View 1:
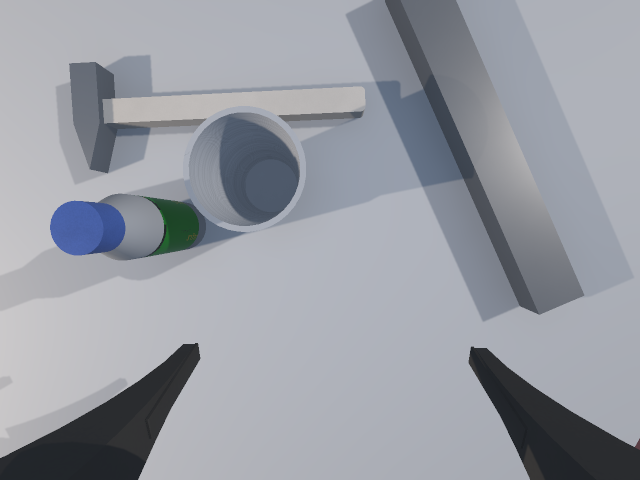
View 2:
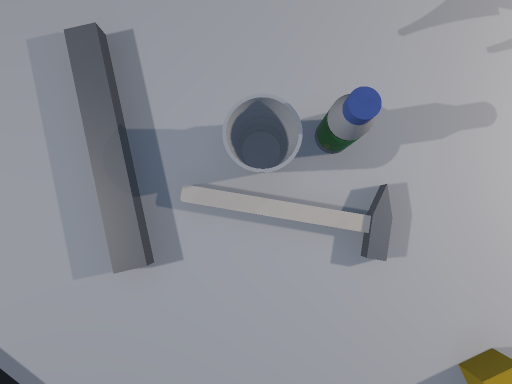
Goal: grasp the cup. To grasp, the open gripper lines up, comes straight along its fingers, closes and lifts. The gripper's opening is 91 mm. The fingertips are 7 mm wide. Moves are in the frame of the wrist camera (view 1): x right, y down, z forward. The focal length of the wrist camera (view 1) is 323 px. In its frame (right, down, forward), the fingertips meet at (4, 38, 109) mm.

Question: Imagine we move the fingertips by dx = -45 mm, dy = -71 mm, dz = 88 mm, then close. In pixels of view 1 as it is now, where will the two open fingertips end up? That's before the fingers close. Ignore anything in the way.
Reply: (179, 186) and (327, 186)

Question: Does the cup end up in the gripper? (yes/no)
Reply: yes

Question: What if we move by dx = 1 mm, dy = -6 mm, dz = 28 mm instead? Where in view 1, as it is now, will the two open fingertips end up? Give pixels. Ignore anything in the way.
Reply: (225, 314) and (439, 316)

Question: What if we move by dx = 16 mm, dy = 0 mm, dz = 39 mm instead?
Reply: (266, 321) and (465, 323)

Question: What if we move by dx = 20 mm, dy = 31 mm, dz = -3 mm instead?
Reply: (257, 446) and (536, 453)

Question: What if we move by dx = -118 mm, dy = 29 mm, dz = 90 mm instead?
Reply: (63, 347) and (208, 349)

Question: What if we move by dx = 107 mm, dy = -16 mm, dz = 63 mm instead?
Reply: (442, 281) and (616, 282)

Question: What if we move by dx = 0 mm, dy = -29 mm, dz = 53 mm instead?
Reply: (238, 258) and (419, 259)

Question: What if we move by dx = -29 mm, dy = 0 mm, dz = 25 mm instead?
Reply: (153, 330) and (371, 332)

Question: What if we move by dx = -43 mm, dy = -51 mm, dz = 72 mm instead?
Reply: (171, 217) and (332, 217)
